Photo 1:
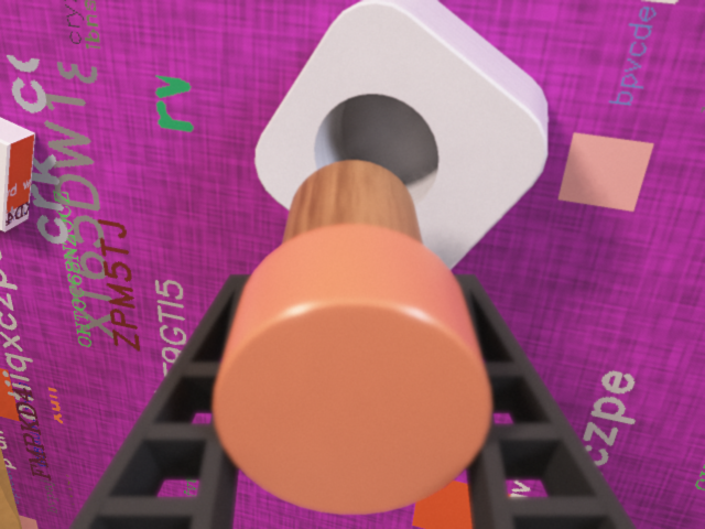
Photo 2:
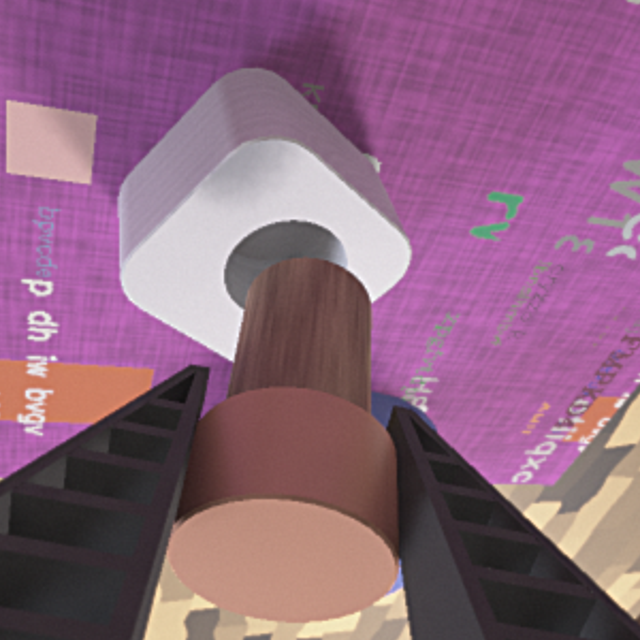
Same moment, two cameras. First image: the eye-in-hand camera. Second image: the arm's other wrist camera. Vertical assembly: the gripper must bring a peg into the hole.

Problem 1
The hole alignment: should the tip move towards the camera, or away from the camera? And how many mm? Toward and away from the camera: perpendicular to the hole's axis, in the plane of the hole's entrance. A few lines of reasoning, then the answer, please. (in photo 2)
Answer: Photo 2: tip at (309, 304), hole at (286, 272)
Photo 1: tip at (352, 217), hole at (375, 158)
Let g be the gap along the axis, d the offset away from photo 2's camera, and s the offset to the right in photo 2
s ≈ 2.7 mm
In photo 2 it looks 7.0 mm out along the axis: 0.65 g + 0.76 d - 0.01 s = 7.0
In photo 1 it looks 11.6 mm out along the axis: 0.38 g - 0.5 d + 0.78 s = 11.6
Solving: g = 17.5 mm, d = -5.7 mm
Final answer: away, 5.7 mm
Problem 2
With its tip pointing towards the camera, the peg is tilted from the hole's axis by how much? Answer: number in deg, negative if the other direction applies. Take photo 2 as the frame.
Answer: -6
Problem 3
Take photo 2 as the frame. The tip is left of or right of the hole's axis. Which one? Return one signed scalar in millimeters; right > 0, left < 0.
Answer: 2.7
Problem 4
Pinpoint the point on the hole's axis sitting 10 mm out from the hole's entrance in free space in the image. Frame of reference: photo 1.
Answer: (363, 174)
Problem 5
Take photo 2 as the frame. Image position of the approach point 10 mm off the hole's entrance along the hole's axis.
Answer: (294, 303)
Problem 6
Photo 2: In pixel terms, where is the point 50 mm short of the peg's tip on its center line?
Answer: (285, 524)
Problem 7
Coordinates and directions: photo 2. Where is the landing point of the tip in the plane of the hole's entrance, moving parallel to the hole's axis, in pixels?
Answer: (293, 249)
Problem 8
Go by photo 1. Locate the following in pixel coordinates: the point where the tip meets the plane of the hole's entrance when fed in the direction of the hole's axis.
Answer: (373, 185)
